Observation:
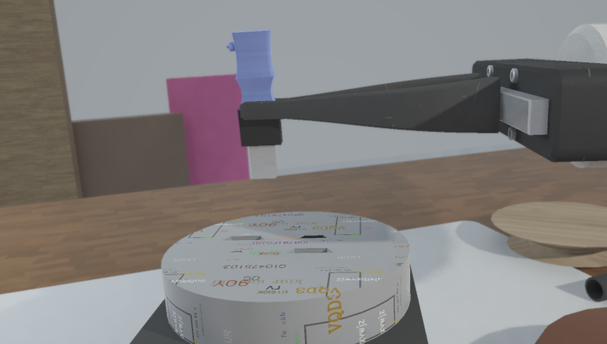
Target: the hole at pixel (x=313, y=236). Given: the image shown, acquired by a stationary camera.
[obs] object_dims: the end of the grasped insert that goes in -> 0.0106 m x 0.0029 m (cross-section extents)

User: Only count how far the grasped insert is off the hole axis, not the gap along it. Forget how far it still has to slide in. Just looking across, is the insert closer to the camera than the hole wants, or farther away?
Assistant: farther away

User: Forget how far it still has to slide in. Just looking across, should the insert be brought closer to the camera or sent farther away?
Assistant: closer

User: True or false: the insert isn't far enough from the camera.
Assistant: False

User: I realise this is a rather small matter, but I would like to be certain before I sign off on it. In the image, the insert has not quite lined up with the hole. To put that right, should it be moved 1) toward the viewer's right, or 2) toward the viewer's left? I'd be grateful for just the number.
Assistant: 1

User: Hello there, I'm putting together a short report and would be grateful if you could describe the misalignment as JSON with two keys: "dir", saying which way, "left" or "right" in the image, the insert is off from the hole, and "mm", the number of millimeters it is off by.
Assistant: {"dir": "left", "mm": 18.6}

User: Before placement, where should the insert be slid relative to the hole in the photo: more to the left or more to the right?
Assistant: It should be slid more to the right.

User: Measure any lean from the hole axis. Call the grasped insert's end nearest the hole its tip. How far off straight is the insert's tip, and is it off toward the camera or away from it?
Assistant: 6.8°, away from the camera

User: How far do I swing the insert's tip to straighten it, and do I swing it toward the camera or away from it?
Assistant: 6.8°, toward the camera
